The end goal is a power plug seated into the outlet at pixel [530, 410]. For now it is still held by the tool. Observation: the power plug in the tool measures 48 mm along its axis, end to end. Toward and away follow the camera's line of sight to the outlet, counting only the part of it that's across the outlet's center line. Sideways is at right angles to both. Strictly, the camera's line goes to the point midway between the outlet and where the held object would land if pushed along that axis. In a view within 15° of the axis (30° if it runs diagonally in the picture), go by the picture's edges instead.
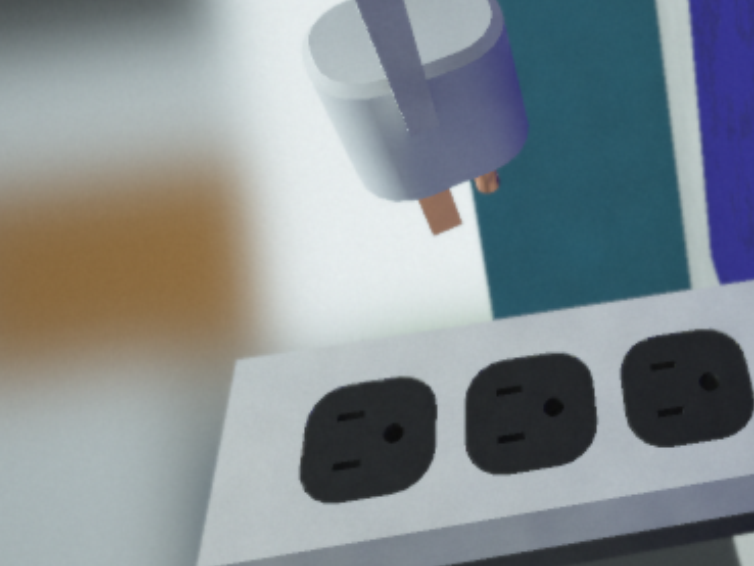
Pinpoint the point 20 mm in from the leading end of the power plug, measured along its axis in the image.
(439, 134)
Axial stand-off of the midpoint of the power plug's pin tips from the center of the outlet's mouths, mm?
70 mm
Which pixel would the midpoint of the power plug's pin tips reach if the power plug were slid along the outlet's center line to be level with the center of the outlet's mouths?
(516, 359)
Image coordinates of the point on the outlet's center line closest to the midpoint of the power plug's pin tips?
(476, 252)
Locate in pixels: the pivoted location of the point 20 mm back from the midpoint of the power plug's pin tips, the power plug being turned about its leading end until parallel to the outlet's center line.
(440, 130)
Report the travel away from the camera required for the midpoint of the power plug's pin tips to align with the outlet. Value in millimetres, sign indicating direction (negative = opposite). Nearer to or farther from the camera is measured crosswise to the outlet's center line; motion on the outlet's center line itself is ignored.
-15
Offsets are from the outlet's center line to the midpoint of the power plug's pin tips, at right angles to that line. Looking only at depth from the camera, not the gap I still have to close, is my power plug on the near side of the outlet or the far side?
It's on the far side.
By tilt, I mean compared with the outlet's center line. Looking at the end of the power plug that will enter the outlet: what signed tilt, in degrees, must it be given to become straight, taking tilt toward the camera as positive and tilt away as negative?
2°
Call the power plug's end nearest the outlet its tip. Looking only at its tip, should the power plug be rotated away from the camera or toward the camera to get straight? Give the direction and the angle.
Toward the camera, 2°
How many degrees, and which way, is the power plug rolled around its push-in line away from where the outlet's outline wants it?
18° counterclockwise.
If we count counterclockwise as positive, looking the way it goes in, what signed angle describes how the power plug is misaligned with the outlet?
18°
